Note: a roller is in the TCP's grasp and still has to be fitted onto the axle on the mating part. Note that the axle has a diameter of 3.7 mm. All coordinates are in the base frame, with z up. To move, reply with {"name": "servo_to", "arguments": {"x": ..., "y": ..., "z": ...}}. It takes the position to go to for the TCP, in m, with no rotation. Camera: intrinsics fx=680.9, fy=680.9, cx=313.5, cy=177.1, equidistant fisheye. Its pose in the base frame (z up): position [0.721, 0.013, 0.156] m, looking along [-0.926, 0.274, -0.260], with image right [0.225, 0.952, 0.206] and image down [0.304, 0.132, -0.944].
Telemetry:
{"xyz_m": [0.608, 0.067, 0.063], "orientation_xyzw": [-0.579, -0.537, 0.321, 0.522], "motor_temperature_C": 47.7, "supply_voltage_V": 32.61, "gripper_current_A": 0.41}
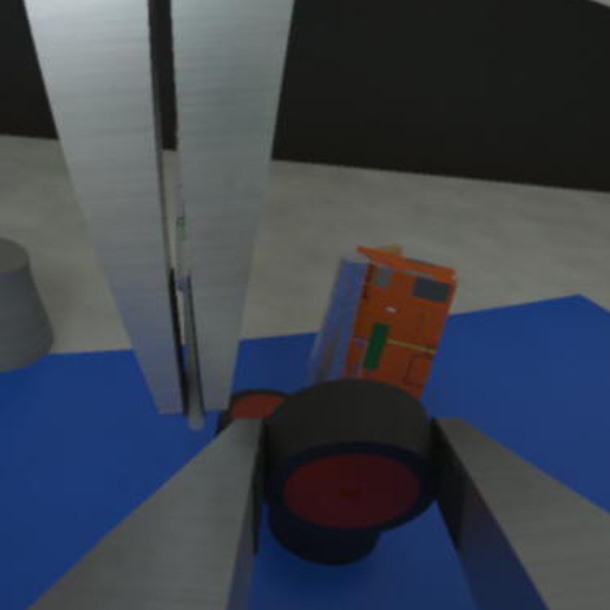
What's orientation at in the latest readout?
[-0.579, -0.537, 0.321, 0.522]
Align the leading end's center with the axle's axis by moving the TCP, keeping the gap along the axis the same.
{"name": "servo_to", "arguments": {"x": 0.605, "y": 0.035, "z": 0.050}}
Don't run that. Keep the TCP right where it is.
{"name": "servo_to", "arguments": {"x": 0.608, "y": 0.067, "z": 0.063}}
